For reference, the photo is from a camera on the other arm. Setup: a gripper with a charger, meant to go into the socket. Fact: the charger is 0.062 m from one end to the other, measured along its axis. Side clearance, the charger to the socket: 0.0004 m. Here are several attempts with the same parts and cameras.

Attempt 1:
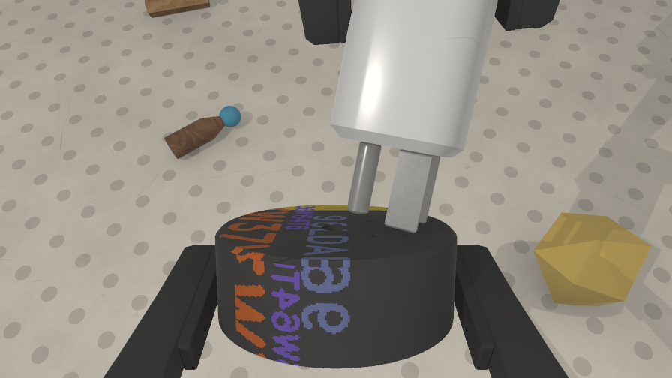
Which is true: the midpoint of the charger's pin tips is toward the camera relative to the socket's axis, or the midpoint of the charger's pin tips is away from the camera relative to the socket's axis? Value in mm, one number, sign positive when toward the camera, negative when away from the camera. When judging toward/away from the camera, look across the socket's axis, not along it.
-0.6
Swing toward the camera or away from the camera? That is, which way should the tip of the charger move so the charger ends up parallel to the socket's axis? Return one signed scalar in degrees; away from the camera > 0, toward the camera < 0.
+1

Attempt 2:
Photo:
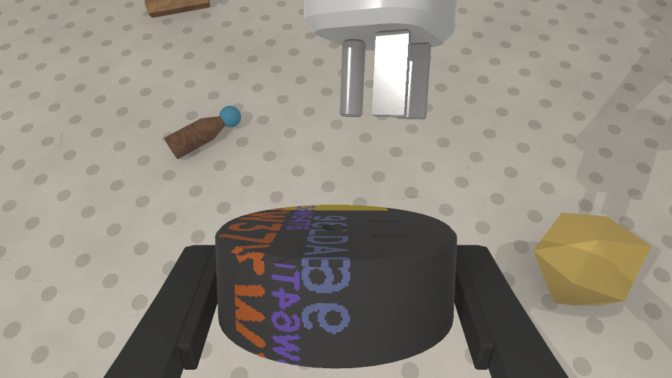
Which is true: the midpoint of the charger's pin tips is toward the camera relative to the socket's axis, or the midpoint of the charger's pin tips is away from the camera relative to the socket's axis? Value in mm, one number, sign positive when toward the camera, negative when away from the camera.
+0.5
